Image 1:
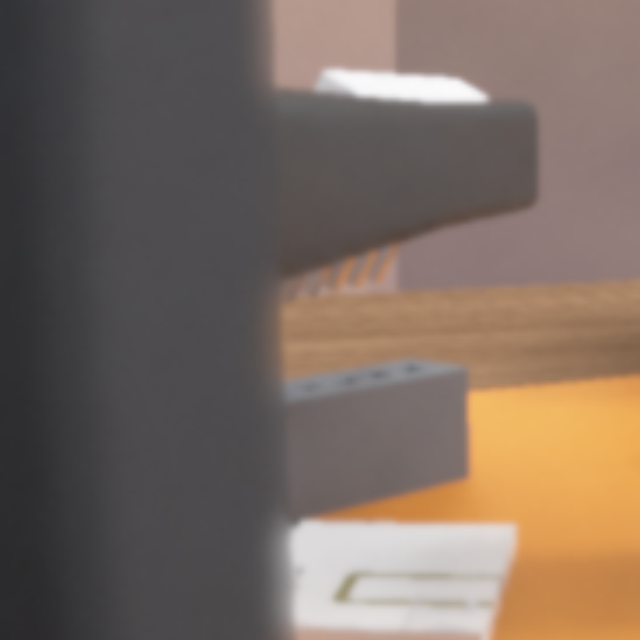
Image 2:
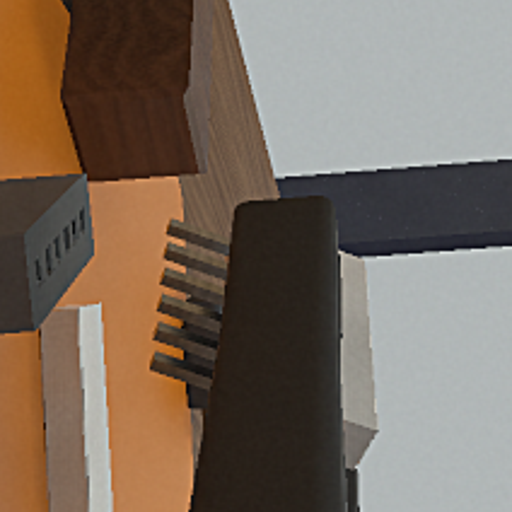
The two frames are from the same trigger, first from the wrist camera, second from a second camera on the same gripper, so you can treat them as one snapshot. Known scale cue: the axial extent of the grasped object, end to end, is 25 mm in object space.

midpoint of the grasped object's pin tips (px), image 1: (320, 290)
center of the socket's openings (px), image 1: (327, 383)
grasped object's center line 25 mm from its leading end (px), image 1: (417, 90)
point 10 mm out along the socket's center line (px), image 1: (325, 298)
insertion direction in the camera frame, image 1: [0.02, 1.00, 0.01]
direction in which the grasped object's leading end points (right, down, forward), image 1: [-0.44, 0.88, 0.20]
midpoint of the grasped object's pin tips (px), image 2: (160, 288)
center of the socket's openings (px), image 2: (63, 244)
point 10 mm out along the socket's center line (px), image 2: (147, 238)
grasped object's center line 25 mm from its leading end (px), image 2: (359, 357)
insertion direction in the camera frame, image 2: [-1.00, 0.08, 0.04]
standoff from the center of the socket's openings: 12 mm
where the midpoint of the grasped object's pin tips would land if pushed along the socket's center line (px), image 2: (59, 296)
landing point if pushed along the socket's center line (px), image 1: (323, 394)
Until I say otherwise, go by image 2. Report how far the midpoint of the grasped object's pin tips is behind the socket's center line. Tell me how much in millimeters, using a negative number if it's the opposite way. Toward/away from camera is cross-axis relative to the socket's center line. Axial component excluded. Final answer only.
-3
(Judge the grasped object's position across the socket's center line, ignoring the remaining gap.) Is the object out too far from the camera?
No
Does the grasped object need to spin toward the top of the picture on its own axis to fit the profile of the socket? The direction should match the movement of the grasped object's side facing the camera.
yes
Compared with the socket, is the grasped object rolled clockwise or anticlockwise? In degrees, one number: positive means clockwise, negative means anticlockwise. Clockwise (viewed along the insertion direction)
-22
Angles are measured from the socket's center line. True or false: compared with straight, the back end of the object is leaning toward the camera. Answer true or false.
false
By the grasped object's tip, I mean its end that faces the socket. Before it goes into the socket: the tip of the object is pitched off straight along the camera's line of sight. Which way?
Toward the lens
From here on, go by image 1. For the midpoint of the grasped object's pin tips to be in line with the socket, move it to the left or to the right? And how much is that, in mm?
right, 1 mm
